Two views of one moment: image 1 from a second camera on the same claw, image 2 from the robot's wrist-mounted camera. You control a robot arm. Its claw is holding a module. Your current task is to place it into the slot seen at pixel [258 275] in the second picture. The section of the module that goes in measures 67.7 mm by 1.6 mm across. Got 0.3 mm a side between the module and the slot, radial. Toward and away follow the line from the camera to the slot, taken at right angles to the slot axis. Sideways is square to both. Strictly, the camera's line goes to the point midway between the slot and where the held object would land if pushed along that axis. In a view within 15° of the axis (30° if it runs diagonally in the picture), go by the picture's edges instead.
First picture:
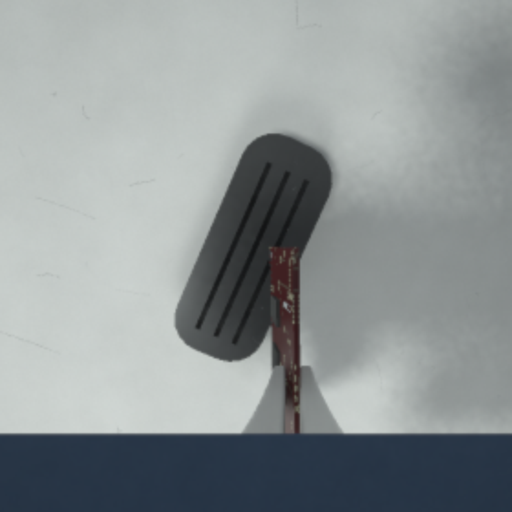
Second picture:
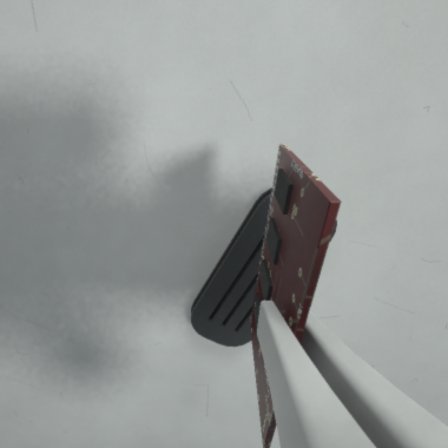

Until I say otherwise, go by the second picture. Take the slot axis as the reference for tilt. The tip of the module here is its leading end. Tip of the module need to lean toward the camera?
No

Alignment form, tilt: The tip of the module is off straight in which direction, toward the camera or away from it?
The tip is off straight by 2° toward the camera.

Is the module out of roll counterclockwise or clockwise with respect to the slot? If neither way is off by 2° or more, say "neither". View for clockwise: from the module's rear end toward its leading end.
Counterclockwise

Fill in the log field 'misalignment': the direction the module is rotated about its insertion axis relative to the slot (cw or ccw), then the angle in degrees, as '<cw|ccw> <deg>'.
ccw 25

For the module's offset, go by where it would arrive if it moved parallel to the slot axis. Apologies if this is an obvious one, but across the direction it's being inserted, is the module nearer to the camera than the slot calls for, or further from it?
nearer

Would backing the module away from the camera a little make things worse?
No
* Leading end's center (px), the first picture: [273, 352]
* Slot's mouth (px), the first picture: [251, 255]
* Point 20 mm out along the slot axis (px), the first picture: [250, 261]
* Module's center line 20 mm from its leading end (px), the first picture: [282, 369]
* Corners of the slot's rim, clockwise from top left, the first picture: [285, 172], [290, 174], [218, 335], [213, 333]
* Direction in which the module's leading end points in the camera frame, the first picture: [-0.16, -0.06, 0.99]
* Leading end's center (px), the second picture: [264, 247]
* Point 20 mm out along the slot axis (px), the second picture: [267, 301]
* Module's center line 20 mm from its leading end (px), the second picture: [273, 283]
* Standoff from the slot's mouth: 0.030 m
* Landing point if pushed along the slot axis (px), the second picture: [249, 217]
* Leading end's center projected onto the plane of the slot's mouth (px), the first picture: [271, 328]

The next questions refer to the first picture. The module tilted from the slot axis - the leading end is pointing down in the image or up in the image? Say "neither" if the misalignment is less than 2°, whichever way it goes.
Down

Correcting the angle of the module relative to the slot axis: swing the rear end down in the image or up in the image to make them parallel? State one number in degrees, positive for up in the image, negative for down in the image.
-4
